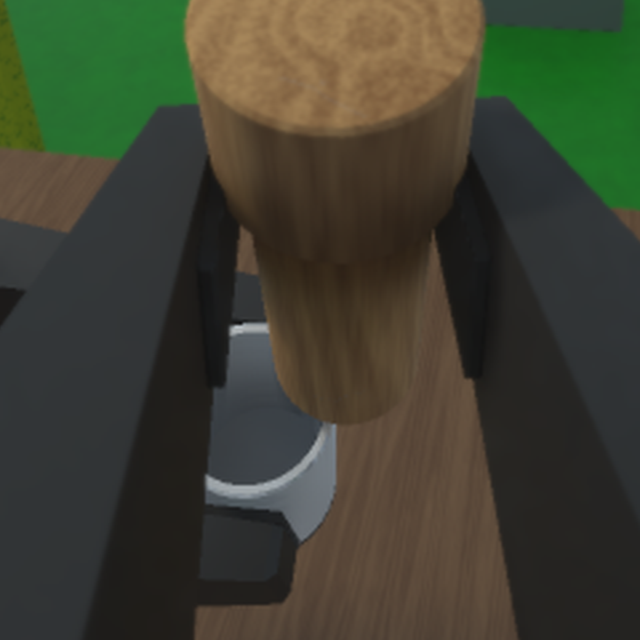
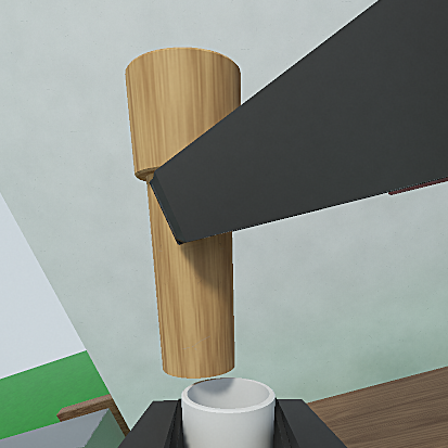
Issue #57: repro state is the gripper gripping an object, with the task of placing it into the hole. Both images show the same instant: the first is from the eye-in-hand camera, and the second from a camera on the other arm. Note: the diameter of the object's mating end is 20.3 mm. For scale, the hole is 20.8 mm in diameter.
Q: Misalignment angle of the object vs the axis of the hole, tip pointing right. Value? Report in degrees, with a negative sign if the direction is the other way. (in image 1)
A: 1
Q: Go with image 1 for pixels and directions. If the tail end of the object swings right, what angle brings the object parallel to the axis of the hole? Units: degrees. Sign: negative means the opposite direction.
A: 1
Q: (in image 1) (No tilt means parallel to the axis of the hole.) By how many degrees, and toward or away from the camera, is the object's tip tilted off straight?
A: 2 degrees, toward the camera.
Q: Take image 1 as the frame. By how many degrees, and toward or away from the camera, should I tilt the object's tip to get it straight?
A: 2 degrees, away from the camera.
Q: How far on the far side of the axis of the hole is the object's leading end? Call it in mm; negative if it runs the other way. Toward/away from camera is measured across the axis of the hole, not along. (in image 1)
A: 5
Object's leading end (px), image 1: (346, 350)
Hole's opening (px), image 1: (250, 404)
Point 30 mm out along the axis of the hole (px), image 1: (230, 312)
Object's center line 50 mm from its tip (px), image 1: (339, 140)
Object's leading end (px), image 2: (199, 365)
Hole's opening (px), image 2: (228, 392)
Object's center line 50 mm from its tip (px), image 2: (188, 167)
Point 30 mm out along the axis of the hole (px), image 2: (227, 269)
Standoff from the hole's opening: 3 mm
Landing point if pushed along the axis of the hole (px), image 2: (199, 376)
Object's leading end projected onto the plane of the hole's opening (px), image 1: (346, 359)
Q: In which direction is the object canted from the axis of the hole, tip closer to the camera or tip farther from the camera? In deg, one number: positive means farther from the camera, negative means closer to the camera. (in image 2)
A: 1
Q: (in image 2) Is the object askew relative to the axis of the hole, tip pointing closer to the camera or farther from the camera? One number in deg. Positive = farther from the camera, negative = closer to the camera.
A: 1
